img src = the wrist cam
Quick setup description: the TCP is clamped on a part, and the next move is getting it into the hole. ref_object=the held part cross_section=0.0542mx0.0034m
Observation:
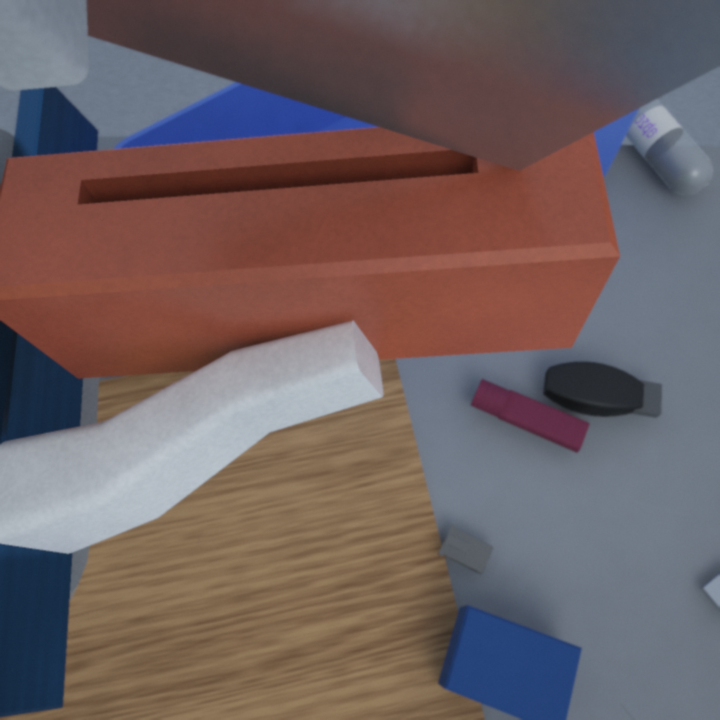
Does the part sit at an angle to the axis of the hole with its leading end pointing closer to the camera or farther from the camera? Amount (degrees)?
Farther, 27°

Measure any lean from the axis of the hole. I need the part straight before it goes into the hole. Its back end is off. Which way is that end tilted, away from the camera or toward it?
Toward the camera.

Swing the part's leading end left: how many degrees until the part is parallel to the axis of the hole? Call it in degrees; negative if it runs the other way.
-15

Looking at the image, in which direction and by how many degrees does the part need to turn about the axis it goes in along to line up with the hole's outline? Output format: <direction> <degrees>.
counterclockwise 11

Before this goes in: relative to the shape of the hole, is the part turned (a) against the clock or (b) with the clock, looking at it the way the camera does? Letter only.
b
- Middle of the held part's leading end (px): (323,95)
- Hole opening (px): (274,176)
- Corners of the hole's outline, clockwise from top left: (81,180), (475,147), (478,172), (77,204)
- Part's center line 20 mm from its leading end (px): (374,13)
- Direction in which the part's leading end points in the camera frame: [-0.28, -0.01, 0.96]
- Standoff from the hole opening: 12 mm
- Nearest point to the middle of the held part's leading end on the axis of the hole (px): (254,113)
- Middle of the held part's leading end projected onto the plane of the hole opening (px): (335,160)
